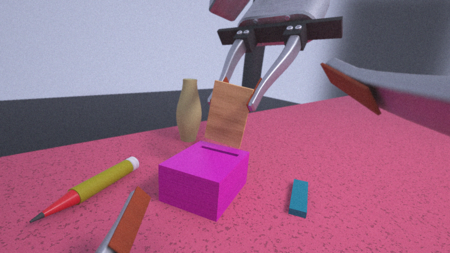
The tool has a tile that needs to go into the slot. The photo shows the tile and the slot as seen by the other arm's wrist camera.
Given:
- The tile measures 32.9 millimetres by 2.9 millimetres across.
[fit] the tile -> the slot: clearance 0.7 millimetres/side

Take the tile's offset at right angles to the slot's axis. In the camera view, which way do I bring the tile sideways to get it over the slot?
To the left
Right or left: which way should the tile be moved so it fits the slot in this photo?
left
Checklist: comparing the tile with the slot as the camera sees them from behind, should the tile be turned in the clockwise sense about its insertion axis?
Yes
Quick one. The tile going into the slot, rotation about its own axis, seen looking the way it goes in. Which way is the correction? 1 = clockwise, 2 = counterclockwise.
1
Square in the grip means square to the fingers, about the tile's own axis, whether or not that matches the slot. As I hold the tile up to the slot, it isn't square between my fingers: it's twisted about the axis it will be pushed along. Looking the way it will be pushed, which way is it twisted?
Counterclockwise
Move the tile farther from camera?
No
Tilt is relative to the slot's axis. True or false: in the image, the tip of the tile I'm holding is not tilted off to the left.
False
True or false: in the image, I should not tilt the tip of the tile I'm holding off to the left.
True
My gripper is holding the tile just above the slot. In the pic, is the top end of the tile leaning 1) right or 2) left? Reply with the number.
1
